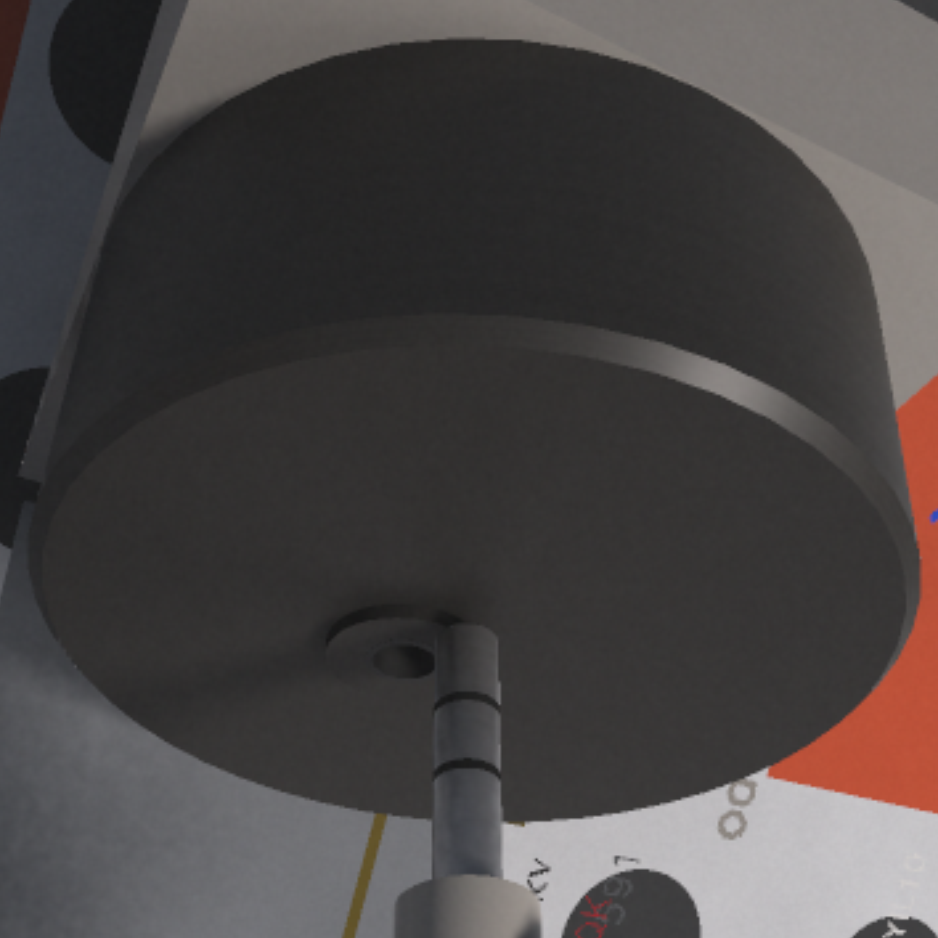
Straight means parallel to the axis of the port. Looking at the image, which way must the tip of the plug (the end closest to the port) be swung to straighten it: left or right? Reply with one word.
right

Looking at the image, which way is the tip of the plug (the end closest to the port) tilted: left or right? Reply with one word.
left

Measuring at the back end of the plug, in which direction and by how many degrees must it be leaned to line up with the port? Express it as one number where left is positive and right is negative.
+2°

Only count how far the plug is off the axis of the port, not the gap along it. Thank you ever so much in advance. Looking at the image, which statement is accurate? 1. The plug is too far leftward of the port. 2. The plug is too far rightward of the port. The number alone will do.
2

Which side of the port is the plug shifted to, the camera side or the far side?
The camera side, 6.4 mm.

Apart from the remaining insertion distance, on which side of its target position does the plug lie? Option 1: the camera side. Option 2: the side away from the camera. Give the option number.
1

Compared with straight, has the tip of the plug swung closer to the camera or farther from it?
farther

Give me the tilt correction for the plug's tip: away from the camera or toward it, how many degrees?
Toward the camera, 4°
